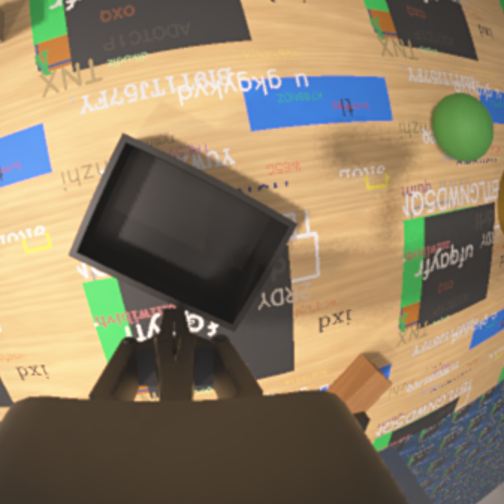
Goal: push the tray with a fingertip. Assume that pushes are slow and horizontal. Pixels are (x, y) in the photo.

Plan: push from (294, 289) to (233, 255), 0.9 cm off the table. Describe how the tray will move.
It slides along with almost no turn.
